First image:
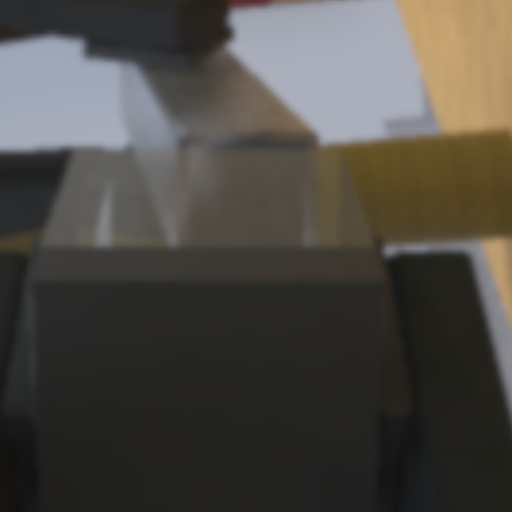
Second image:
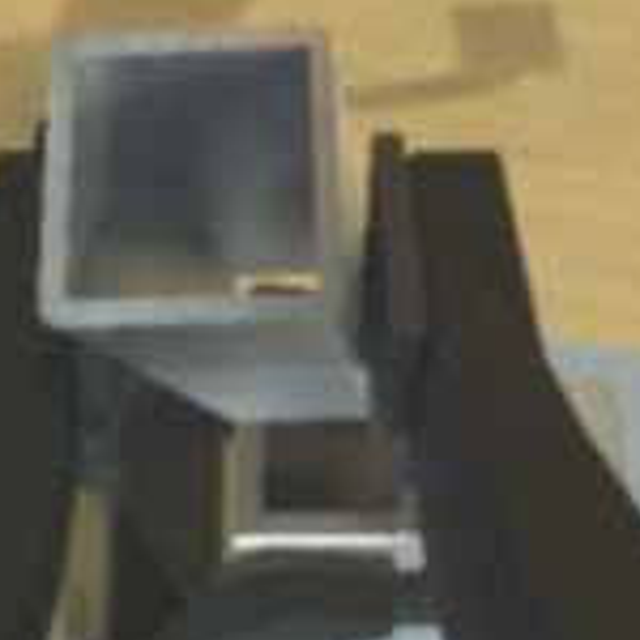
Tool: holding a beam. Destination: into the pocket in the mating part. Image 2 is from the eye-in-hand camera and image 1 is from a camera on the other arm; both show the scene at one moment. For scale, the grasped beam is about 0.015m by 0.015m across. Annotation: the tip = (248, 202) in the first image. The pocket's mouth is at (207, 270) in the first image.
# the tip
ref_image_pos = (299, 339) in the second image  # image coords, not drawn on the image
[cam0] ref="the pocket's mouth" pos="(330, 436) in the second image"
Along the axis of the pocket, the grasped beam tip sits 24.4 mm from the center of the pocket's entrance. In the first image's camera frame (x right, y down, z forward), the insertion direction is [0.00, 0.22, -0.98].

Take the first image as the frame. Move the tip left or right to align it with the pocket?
Left
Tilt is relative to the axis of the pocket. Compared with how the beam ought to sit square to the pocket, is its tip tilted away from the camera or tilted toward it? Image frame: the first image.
Toward it
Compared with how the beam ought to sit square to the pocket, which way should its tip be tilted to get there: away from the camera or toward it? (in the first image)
Away from the camera
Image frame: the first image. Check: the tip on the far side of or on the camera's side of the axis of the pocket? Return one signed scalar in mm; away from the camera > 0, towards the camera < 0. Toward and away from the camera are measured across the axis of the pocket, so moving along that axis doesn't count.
+3.2
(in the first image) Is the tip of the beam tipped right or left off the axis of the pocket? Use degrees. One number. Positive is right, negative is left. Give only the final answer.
+9
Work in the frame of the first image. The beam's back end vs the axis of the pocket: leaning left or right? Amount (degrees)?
9° left
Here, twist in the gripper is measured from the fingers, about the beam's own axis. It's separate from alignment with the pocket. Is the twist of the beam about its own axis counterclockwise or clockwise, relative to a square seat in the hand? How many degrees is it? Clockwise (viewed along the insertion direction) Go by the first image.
1° counterclockwise
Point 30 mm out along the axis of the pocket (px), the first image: (207, 157)
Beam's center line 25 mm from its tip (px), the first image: (211, 145)
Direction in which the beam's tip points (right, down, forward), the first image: [0.15, 0.15, -0.98]
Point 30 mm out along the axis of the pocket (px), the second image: (331, 368)
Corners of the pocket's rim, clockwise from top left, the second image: (258, 364), (397, 362), (406, 512), (259, 514)
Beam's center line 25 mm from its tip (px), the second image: (277, 304)
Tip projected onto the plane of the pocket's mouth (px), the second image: (302, 398)
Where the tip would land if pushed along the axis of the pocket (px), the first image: (258, 304)
